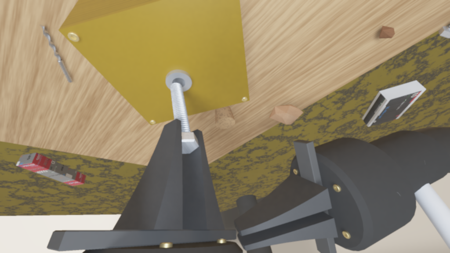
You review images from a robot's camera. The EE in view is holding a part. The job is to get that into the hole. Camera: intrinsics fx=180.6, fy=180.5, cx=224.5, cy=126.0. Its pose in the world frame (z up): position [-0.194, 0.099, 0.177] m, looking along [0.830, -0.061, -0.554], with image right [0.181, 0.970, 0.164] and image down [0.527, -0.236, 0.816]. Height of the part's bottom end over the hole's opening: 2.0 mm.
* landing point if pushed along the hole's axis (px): x=176, y=85
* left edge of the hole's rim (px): x=172, y=82

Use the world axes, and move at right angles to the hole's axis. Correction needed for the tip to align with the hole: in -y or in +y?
+y

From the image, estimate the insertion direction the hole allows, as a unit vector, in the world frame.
[0.00, 0.00, -1.00]

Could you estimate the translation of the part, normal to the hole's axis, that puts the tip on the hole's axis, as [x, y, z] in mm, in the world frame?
[-1.9, 3.4, 0.0]
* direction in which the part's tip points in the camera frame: [-0.26, -0.75, 0.60]
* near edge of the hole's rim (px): x=178, y=77

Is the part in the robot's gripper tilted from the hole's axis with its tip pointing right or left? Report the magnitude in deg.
left, 5°

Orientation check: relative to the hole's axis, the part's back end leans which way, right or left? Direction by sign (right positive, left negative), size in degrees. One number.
5

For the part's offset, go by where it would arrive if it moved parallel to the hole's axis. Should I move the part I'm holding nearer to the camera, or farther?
I should move it nearer.

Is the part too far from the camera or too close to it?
Too far from the camera, by 3.0 mm.

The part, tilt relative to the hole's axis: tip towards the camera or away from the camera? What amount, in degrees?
away, 5°

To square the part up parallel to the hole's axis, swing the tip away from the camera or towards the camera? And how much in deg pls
towards, 5°
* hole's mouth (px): x=178, y=82
